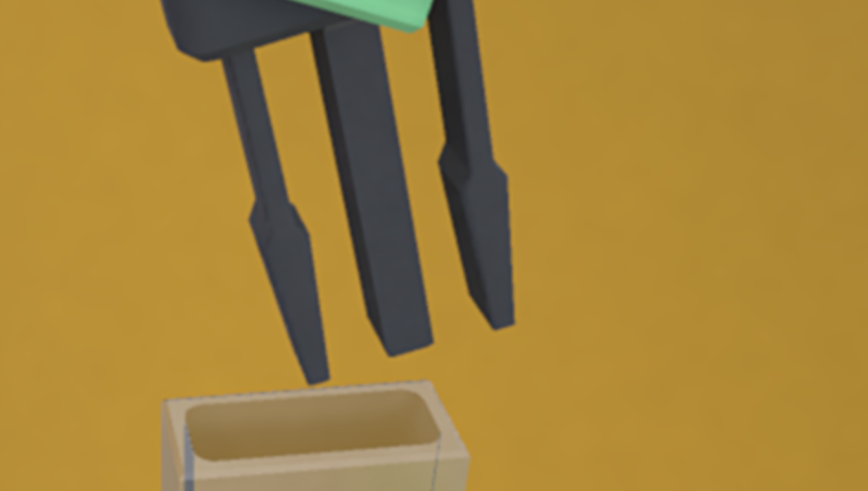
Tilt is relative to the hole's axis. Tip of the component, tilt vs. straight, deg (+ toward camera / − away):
-4°
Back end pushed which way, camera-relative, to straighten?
Away from the camera.
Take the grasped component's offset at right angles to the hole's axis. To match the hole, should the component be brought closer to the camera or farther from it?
Closer
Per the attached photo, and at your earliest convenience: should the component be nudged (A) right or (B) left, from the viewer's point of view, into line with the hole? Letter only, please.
B
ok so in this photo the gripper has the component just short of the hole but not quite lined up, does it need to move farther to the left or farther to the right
farther to the left
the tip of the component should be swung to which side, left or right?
left
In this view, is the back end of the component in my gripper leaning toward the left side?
Yes
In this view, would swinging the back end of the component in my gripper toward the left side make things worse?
Yes
